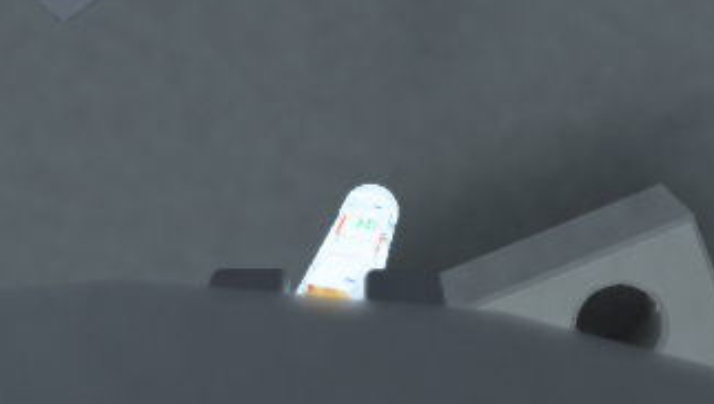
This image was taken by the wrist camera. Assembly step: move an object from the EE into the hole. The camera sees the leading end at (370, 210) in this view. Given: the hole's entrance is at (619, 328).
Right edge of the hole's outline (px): (663, 328)
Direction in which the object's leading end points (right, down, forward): [0.05, -0.15, 0.99]
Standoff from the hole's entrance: 3.1 mm
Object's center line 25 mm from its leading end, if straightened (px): (368, 243)
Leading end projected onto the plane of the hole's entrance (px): (371, 207)
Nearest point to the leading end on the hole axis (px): (622, 333)

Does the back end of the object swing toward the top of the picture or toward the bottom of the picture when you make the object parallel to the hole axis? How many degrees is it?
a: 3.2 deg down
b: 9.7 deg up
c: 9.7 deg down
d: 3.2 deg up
a

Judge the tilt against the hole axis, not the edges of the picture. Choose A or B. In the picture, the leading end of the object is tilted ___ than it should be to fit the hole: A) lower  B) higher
A

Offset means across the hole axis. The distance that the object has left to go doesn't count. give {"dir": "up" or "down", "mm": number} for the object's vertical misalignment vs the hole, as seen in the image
{"dir": "up", "mm": 20.9}

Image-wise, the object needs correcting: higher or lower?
Lower

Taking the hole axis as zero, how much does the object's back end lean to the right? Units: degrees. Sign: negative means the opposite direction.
-2.3

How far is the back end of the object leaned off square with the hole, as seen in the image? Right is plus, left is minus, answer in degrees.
-2.3°
